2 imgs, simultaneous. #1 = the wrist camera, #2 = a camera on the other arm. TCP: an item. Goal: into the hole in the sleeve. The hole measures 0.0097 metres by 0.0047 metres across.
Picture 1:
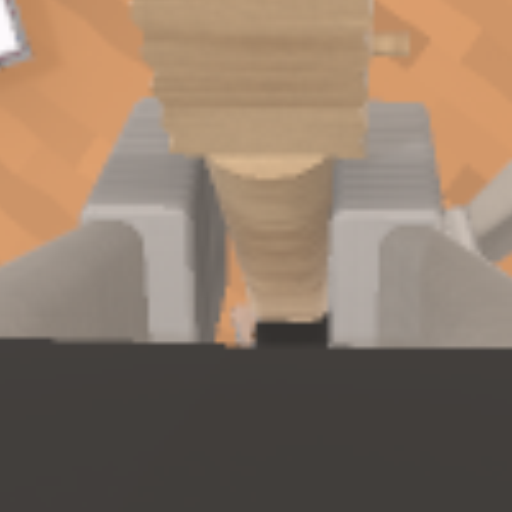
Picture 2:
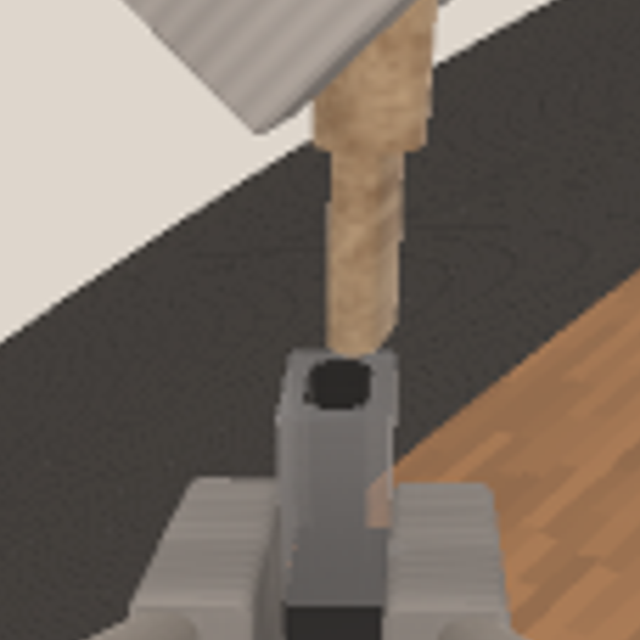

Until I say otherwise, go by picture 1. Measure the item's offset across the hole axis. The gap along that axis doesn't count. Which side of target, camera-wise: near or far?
Far.

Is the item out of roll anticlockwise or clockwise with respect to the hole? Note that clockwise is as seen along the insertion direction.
Clockwise

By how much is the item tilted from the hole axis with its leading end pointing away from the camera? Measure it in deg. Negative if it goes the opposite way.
-1

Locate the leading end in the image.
[289, 305]

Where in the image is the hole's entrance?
[294, 330]

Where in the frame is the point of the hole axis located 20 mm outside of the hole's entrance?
[288, 277]

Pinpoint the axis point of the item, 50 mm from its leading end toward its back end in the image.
[266, 100]

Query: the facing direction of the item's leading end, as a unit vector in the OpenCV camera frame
[-0.02, 0.39, 0.92]

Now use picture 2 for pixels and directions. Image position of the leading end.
[362, 335]

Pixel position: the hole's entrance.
[338, 383]

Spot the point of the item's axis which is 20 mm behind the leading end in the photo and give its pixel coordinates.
[370, 90]

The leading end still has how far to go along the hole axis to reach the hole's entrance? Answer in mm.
4 mm

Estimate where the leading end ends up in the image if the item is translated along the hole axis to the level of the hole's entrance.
[362, 383]

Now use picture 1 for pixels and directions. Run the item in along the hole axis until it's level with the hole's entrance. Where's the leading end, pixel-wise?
[290, 315]
